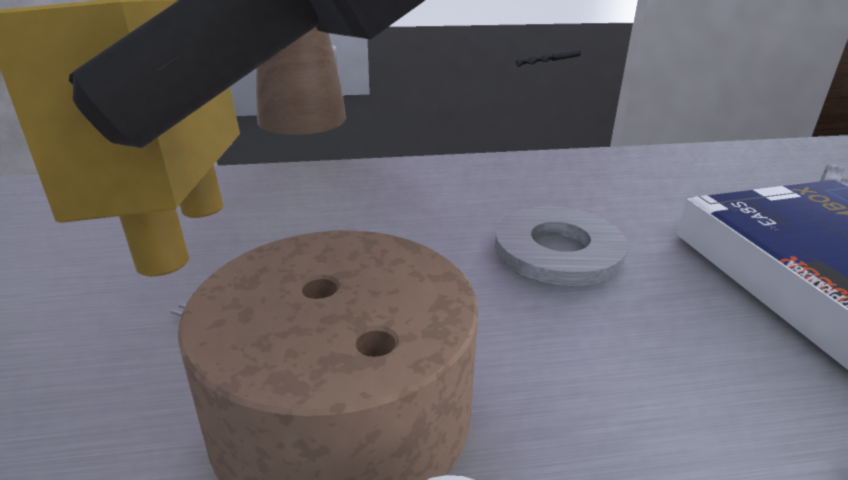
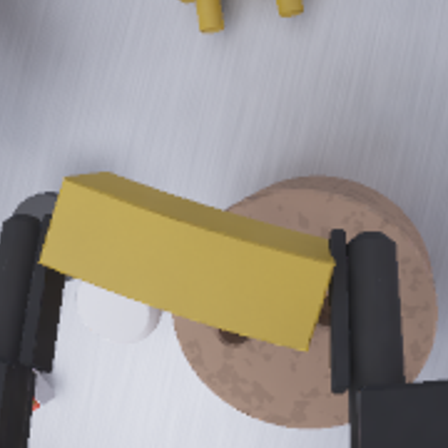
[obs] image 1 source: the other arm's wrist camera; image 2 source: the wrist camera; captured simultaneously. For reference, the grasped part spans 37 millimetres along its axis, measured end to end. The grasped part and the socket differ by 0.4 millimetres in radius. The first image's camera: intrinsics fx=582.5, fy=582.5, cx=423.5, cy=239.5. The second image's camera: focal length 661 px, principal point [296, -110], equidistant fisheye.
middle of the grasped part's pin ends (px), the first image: [186, 236]
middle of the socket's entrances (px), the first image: [345, 311]
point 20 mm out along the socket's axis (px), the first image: [340, 235]
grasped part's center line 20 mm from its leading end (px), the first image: [154, 120]
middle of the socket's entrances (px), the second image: [280, 322]
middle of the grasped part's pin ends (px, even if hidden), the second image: [211, 235]
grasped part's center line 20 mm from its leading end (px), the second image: [197, 251]
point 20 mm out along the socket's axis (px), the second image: [264, 348]
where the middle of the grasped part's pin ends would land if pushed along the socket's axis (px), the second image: [245, 214]
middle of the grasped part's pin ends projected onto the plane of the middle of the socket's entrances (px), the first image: [216, 368]
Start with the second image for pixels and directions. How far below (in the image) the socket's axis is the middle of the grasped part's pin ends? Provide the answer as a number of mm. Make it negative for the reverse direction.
-28.6
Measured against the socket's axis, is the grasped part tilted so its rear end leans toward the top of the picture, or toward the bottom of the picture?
up
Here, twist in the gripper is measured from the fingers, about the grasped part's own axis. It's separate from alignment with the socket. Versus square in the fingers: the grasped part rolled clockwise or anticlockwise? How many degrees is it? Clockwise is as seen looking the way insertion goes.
16° clockwise
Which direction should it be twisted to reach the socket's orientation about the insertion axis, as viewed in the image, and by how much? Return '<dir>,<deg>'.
counterclockwise,31
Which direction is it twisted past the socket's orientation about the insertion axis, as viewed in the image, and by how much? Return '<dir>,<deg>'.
clockwise,31
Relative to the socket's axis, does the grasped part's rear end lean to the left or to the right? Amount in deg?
9° right
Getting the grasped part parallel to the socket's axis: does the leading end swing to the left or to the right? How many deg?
9° right
